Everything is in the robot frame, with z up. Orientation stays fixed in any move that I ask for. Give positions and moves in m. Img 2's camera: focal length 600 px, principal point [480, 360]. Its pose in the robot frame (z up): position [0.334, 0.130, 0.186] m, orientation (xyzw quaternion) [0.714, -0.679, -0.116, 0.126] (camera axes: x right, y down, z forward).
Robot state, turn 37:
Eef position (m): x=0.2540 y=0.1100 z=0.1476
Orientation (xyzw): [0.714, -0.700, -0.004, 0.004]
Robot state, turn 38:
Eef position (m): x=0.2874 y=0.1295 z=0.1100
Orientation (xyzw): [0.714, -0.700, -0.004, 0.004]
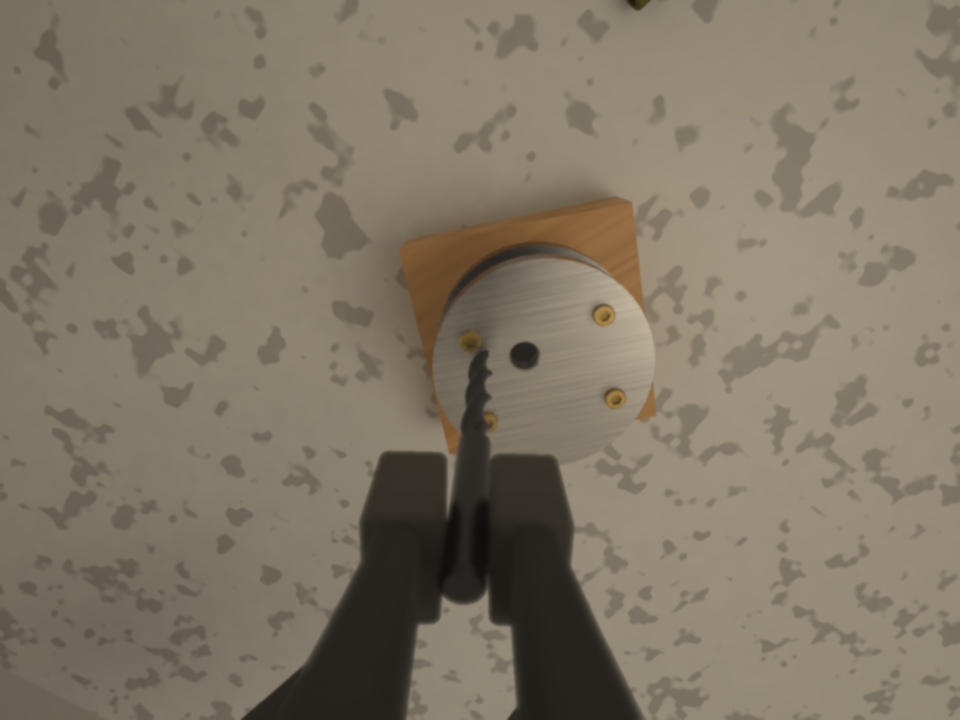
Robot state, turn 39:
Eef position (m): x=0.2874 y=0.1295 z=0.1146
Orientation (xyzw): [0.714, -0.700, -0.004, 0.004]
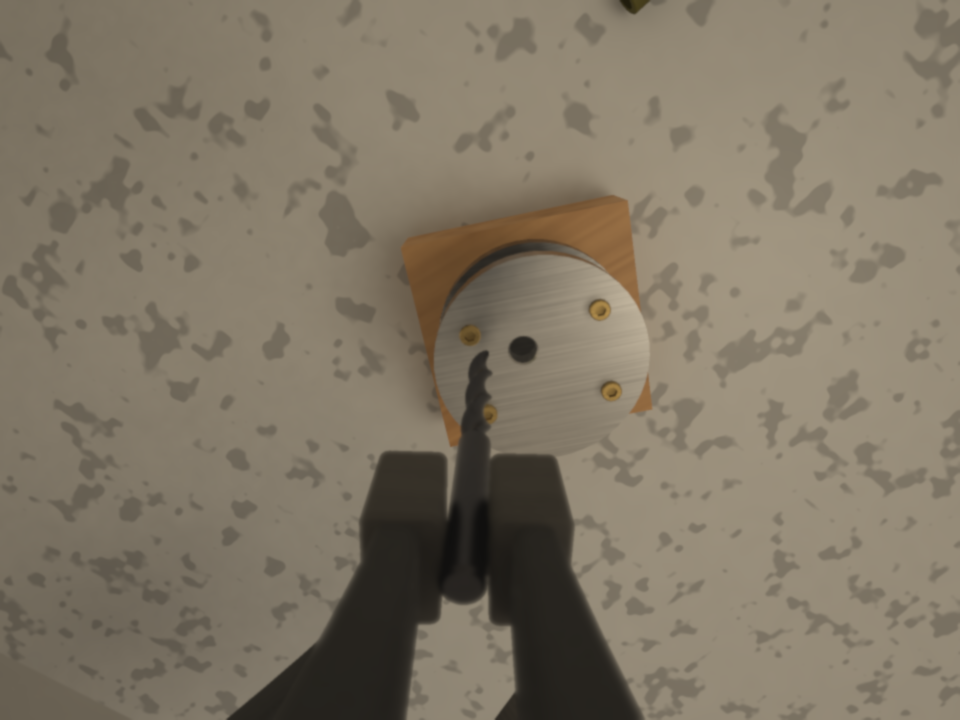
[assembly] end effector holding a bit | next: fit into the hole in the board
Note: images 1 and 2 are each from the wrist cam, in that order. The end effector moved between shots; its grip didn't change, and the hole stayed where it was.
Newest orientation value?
[0.714, -0.700, -0.004, 0.004]

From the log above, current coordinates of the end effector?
x=0.2874 y=0.1295 z=0.1146

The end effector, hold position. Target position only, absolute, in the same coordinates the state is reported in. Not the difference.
x=0.2874 y=0.1295 z=0.1146

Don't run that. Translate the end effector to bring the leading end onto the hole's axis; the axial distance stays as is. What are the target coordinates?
x=0.2874 y=0.1190 z=0.1146

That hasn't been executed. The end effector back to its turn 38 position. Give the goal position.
x=0.2874 y=0.1295 z=0.1100
